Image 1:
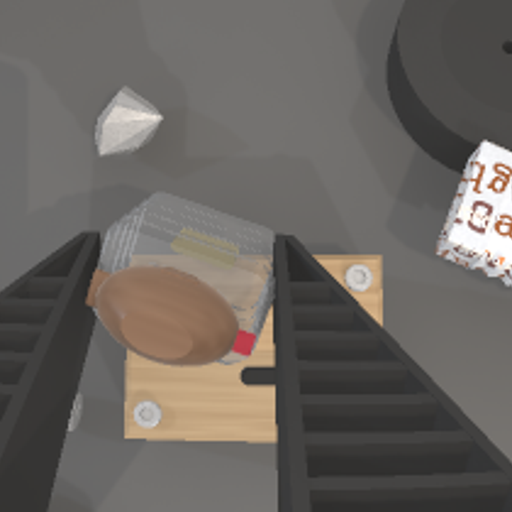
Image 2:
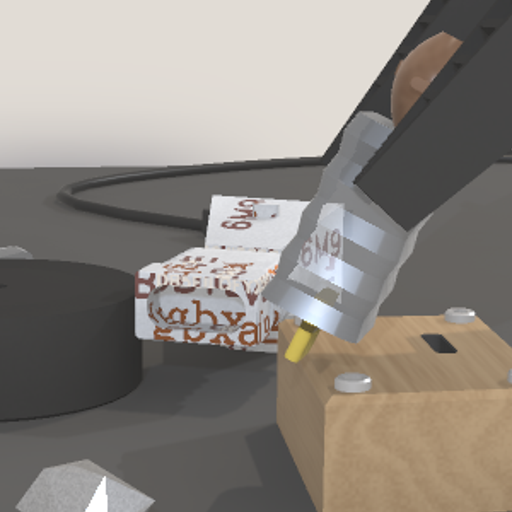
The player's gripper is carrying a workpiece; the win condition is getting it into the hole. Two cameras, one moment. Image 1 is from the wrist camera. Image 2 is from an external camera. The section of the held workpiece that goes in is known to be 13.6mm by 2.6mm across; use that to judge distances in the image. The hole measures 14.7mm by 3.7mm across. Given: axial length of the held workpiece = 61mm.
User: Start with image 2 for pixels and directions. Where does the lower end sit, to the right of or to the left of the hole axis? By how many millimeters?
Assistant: 25.3 mm left

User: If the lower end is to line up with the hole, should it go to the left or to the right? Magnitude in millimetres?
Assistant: 25.3 mm right

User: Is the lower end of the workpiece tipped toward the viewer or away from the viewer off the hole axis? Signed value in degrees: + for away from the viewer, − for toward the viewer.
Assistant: -3

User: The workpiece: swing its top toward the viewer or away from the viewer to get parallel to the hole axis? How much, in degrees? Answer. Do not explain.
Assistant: 3° toward

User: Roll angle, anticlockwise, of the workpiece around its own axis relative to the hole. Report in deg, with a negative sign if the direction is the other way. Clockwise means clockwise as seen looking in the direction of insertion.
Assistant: -20

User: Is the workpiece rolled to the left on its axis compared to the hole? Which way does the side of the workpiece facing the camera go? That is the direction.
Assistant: Yes

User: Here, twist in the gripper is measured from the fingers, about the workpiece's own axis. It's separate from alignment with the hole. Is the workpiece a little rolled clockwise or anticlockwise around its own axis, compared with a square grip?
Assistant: Clockwise

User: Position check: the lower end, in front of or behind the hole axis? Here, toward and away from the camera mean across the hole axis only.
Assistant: In front

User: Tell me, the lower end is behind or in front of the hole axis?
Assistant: In front

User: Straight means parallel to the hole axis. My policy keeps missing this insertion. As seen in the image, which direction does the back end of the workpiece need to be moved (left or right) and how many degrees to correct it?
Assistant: Left, 26 degrees

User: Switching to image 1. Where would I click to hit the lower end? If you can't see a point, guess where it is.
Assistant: (209, 242)

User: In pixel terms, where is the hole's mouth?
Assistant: (275, 376)

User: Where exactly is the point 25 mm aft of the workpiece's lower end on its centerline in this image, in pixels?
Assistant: (193, 270)

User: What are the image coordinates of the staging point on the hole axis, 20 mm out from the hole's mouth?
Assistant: (277, 370)

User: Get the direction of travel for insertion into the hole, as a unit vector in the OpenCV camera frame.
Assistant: [0.05, 0.24, 0.97]

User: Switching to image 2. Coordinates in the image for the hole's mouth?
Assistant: (438, 343)

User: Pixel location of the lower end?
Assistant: (296, 354)

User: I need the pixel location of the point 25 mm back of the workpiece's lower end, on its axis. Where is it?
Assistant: (362, 226)

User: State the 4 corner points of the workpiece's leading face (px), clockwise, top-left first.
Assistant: (283, 356), (296, 345), (308, 352), (296, 363)

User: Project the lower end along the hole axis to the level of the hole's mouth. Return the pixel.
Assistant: (296, 368)

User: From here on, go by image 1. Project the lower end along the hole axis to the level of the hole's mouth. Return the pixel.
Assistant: (210, 244)
